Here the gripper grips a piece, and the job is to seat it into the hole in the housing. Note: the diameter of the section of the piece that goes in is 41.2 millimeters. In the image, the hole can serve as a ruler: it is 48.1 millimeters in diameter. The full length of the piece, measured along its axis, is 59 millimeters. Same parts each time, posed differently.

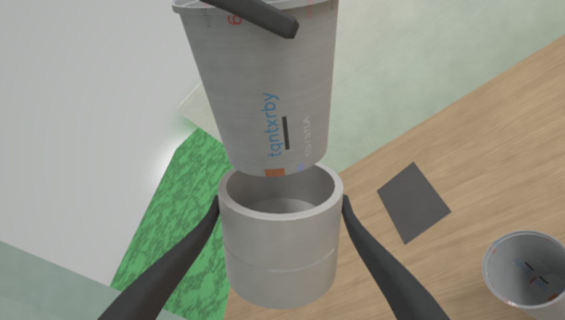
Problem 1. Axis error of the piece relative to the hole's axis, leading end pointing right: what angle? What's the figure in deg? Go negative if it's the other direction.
5

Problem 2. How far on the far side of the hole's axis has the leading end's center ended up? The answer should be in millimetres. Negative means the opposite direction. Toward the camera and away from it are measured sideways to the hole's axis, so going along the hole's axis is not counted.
-2.9
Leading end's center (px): [277, 148]
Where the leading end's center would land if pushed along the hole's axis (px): [277, 185]

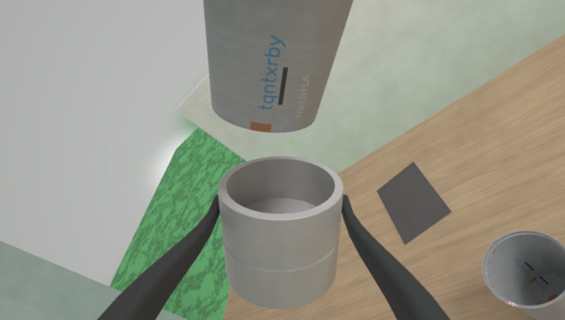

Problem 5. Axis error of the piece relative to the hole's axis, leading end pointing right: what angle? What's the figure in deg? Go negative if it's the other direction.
-8

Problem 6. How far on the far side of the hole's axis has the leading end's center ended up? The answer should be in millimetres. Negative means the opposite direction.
-1.2
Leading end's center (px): [264, 107]
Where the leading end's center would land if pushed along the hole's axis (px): [267, 184]

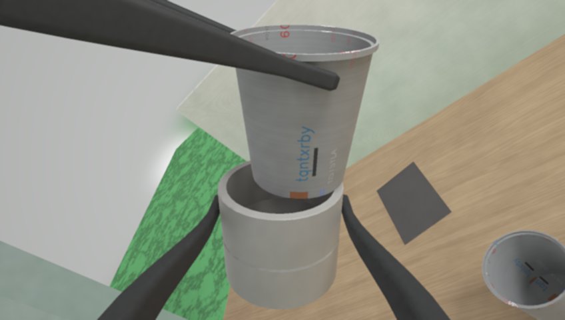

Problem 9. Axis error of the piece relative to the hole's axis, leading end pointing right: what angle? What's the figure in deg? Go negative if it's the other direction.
-1

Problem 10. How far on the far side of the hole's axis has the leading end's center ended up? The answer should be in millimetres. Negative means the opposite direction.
4.9
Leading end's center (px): [298, 171]
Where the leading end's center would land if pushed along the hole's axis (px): [298, 177]

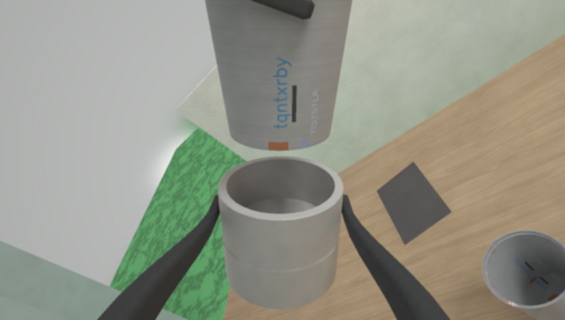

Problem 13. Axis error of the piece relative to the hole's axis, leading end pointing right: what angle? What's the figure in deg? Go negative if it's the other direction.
0

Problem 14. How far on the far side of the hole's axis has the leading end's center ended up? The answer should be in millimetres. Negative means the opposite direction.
0.0
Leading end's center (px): [280, 130]
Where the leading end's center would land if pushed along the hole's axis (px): [280, 182]

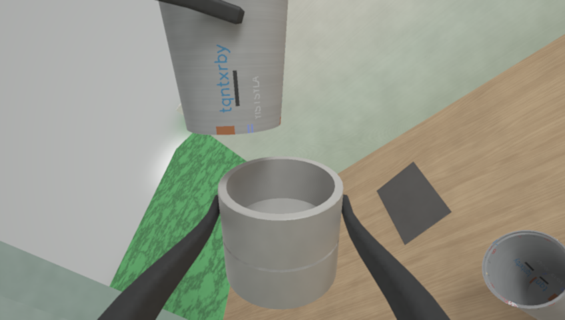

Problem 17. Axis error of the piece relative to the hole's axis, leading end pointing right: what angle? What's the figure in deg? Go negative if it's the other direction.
1

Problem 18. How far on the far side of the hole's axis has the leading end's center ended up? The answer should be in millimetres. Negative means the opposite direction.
13.7
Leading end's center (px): [234, 125]
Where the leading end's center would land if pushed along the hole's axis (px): [237, 170]

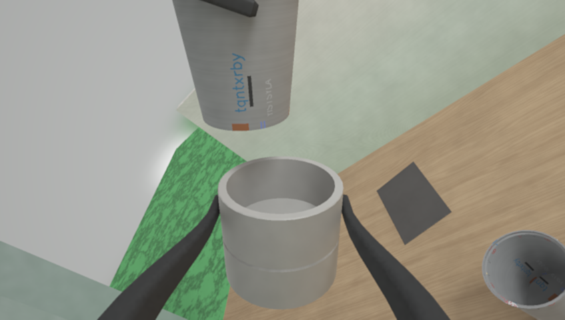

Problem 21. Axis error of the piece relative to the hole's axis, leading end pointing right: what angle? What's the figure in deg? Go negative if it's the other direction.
1

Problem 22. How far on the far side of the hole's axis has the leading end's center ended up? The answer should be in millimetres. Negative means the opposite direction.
26.8
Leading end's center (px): [246, 113]
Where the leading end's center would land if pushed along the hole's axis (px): [248, 157]

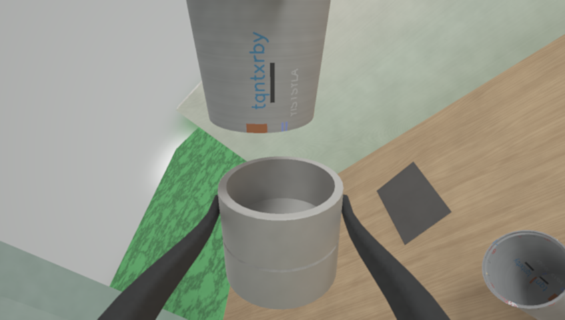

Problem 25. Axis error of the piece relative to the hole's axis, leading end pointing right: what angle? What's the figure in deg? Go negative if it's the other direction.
-1

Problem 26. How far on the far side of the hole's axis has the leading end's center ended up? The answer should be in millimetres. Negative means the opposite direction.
-1.3
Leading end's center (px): [261, 114]
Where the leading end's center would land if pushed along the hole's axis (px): [264, 184]

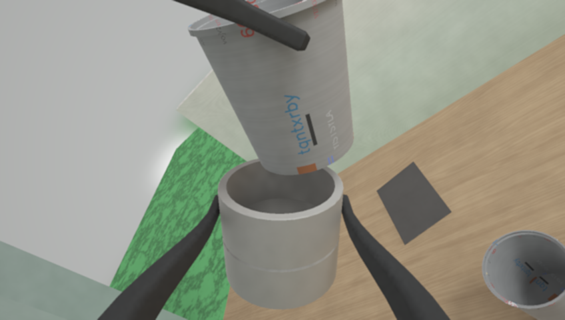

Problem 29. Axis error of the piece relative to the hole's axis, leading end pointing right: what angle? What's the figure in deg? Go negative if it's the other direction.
15

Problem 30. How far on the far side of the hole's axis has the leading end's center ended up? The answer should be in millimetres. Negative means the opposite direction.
2.4
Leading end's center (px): [305, 145]
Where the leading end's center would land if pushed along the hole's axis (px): [304, 180]
